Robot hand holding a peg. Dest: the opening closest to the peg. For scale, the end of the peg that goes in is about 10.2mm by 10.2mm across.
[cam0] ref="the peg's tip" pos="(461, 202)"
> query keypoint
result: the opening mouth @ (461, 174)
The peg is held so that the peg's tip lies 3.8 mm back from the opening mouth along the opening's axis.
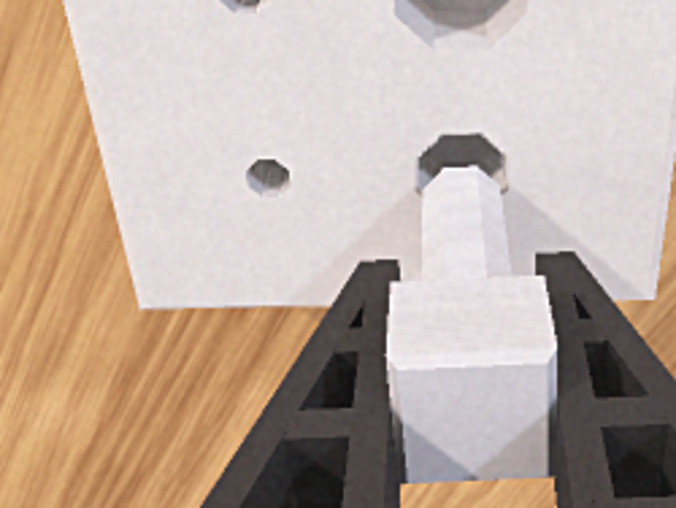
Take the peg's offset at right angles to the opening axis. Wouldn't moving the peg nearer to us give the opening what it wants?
Yes
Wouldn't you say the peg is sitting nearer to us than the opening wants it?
No
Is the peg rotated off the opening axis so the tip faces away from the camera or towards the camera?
Away
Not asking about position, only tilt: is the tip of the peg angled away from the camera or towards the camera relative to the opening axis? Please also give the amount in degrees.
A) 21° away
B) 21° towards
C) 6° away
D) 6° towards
C
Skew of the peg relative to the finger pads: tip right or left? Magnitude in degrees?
0°
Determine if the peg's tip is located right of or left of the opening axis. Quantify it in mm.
0 mm
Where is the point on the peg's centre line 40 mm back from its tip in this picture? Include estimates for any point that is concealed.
(472, 380)
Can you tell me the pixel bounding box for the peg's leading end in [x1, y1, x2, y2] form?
[423, 166, 500, 236]
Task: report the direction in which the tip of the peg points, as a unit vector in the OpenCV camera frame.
[-0.01, -0.50, 0.87]
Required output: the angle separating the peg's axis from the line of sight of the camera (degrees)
26°
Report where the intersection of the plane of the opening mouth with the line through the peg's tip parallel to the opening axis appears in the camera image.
(461, 187)
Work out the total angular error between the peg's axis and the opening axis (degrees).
6°
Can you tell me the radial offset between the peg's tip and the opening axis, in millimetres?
2 mm
